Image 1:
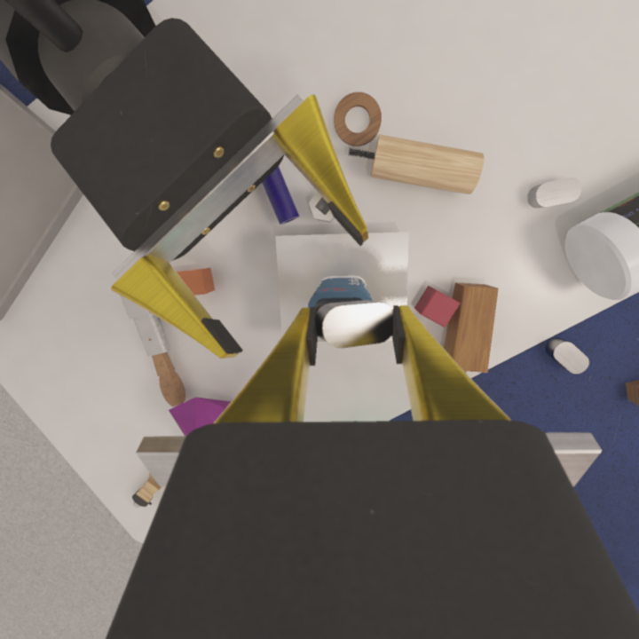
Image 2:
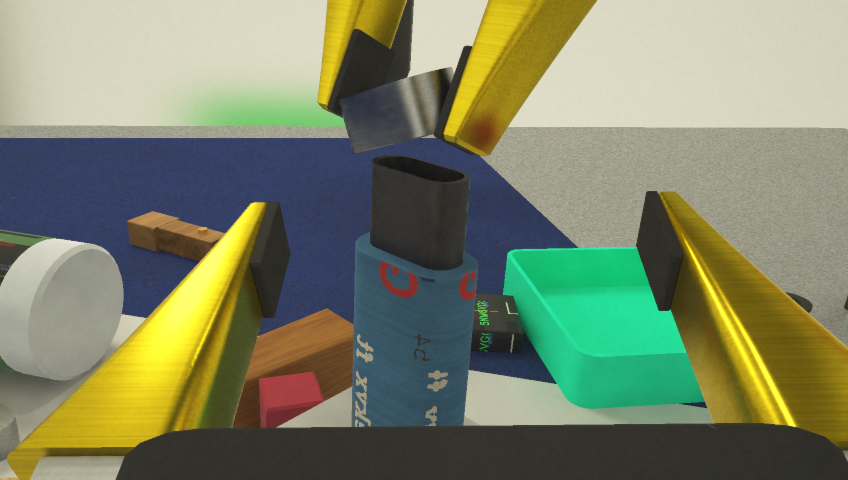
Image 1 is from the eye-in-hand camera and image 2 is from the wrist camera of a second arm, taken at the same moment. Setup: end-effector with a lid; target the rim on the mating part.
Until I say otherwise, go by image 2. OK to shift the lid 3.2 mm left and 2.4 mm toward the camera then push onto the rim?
Not yet. That move goes the wrong way. Swing the lid's rear end 18° right and 12° toward the camera, pivoting on its leading end. Shift the lid 3.2 mm right and 2.4 mm toward the camera. Then guide it straight on.
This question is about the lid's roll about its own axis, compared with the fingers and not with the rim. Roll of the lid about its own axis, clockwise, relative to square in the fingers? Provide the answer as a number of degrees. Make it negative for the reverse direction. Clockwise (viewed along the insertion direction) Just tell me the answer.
-1
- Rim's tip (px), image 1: (339, 318)
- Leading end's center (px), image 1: (348, 320)
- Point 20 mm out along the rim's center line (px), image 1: (338, 329)
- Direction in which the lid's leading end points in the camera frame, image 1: [-0.32, -0.16, 0.93]
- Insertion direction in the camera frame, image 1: [0.05, -0.24, 0.97]
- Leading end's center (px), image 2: (408, 139)
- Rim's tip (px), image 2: (420, 168)
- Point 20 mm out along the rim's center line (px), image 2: (424, 83)
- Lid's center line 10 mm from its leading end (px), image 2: (396, 97)
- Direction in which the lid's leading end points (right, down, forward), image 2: [0.26, 0.95, 0.17]
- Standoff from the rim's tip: 6.3 mm
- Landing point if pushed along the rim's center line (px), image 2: (406, 164)
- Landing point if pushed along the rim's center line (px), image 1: (348, 317)
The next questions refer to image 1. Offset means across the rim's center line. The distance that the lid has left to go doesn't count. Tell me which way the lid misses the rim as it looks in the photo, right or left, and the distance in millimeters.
Right, 4.0 millimeters
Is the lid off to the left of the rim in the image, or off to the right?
It's off to the right.
